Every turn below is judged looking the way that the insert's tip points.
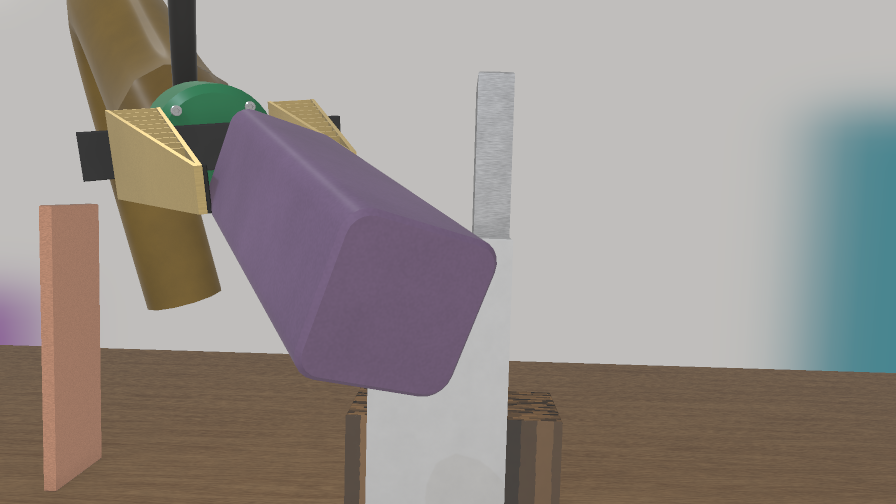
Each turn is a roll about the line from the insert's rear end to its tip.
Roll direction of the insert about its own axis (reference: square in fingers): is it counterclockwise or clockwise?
counterclockwise
